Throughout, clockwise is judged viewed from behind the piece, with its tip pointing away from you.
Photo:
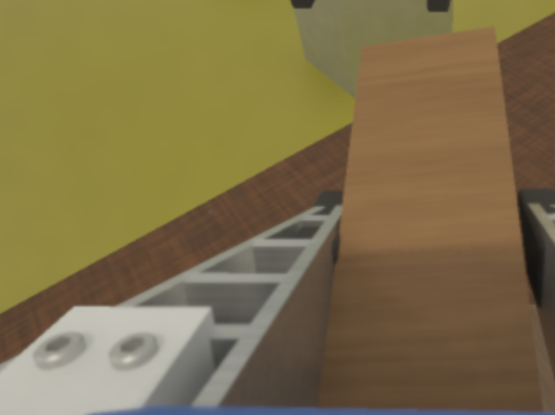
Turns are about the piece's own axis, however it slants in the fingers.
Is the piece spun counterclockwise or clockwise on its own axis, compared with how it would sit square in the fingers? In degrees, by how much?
counterclockwise, 9°
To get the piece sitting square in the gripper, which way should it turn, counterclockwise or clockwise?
clockwise
